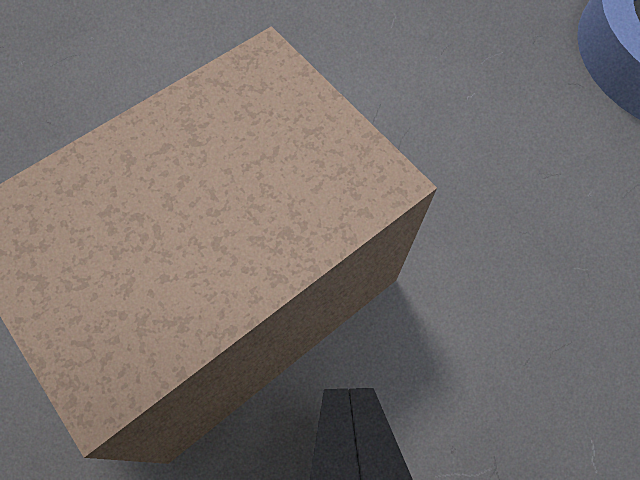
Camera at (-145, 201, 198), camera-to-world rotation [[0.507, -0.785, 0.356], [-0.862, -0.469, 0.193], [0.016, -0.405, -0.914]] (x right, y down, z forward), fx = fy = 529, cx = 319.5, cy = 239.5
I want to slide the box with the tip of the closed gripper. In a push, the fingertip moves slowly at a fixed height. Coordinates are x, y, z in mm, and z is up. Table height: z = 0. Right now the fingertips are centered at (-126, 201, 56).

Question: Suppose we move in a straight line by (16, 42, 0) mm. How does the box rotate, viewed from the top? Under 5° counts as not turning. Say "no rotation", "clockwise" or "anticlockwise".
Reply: no rotation

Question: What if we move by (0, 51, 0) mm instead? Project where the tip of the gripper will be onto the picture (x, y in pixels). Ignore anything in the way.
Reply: (187, 306)

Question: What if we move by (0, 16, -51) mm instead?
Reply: (299, 397)

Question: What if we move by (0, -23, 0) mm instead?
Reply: (428, 452)

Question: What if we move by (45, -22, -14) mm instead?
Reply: (480, 314)
